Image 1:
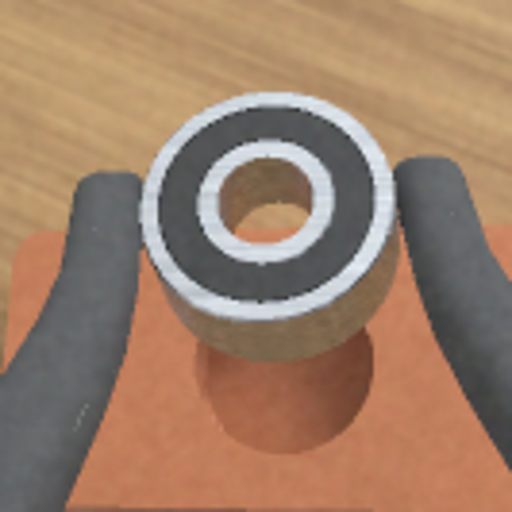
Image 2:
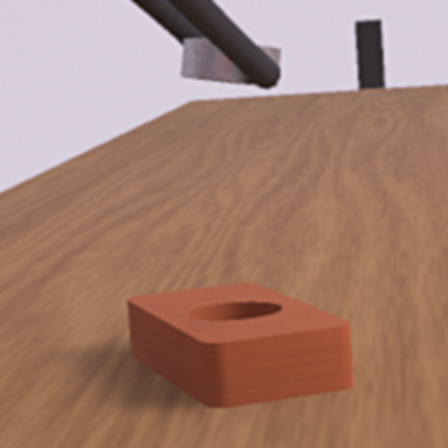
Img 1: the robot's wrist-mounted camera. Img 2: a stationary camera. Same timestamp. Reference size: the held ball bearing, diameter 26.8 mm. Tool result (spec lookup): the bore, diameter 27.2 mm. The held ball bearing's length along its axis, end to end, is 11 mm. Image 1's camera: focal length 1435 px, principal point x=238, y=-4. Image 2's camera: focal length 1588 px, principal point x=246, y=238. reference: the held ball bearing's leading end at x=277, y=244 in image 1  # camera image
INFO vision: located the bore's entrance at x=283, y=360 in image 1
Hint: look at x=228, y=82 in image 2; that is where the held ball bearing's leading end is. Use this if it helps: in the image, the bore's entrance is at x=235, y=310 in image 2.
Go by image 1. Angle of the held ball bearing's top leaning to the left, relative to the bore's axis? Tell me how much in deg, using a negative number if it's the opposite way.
0.0
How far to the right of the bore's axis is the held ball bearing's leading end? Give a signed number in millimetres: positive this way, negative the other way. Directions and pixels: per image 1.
6.7
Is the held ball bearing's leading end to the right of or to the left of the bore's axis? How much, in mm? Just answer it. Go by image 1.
6.7 mm right
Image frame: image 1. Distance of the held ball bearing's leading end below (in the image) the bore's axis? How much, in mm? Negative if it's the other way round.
-0.4
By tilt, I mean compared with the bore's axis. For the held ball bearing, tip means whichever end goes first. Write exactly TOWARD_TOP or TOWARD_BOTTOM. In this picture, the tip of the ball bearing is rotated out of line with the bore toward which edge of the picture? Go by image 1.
TOWARD_BOTTOM
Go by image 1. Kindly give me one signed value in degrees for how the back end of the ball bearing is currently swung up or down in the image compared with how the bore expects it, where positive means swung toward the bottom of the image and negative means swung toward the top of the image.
-10.8°
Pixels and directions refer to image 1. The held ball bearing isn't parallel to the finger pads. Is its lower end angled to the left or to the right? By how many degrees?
6.5° right
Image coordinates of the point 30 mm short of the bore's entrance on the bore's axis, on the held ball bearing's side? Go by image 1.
x=257, y=318
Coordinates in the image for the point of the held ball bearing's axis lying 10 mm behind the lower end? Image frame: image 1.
x=265, y=202
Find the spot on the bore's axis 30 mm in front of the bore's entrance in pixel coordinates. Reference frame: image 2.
x=227, y=205
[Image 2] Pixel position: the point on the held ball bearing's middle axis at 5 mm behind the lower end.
x=230, y=63
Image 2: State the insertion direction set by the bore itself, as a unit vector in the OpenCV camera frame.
[0.07, 0.99, 0.14]
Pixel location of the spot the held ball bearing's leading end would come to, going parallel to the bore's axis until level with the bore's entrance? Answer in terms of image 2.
x=244, y=314
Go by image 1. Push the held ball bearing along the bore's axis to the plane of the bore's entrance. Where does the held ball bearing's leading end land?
x=328, y=356
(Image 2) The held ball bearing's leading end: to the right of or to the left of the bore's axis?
right
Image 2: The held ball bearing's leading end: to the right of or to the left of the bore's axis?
right
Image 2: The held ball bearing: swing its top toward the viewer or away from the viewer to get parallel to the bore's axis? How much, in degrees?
3.7° toward
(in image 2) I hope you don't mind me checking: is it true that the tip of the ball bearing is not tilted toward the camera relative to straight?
No
